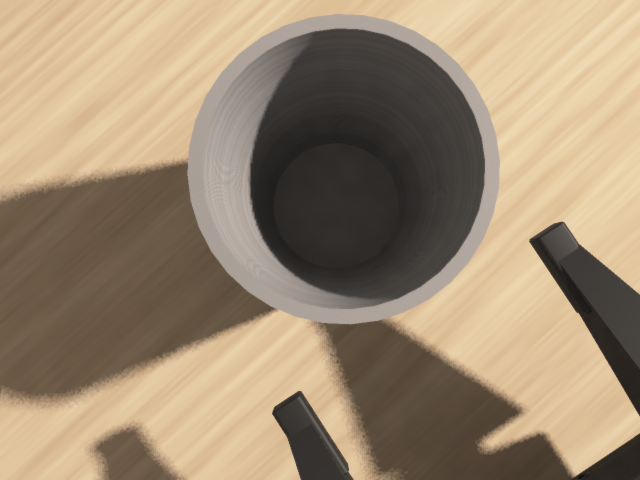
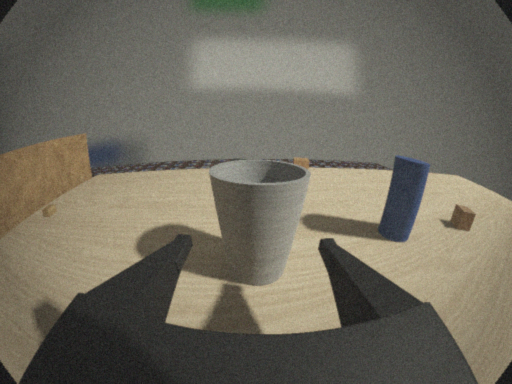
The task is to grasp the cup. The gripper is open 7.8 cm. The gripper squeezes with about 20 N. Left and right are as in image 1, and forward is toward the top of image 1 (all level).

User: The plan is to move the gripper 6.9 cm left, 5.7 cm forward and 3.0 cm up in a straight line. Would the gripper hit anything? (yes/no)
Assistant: yes
